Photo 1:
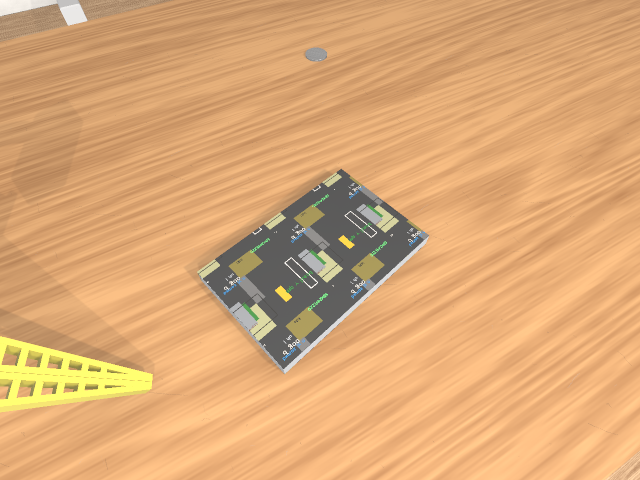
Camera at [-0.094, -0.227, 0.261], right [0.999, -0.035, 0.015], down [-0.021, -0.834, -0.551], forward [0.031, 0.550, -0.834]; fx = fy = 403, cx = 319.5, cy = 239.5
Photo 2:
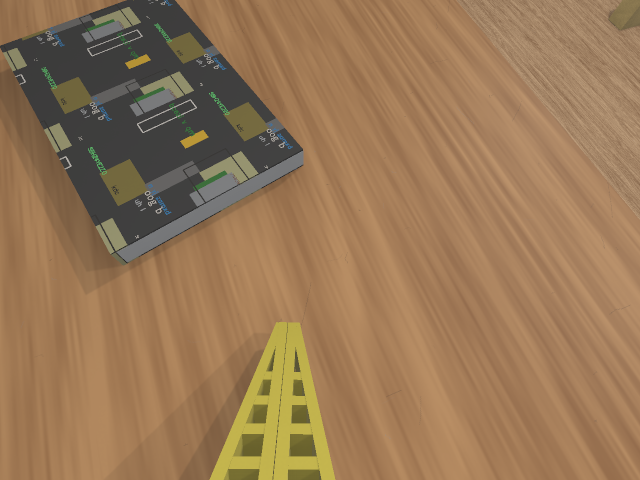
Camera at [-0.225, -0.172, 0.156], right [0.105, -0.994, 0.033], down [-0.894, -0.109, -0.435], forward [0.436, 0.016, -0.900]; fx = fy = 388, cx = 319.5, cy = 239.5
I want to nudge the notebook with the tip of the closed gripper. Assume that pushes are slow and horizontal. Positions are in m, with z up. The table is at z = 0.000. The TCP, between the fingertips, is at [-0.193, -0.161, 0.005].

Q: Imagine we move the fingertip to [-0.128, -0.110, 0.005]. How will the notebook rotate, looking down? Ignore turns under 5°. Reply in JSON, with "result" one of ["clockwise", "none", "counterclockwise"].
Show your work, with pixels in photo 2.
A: The push goes from [288, 332] to [196, 179].
In photo 2, it goes mostly up.
The center of mass is at [146, 103].
The push's line passes through the center of mass.
Pushing up, through the center of mass, slides it with almost no turn.
Answer: {"result": "none"}

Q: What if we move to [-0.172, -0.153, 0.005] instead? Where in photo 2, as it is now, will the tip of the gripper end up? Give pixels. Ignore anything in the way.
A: [273, 280]
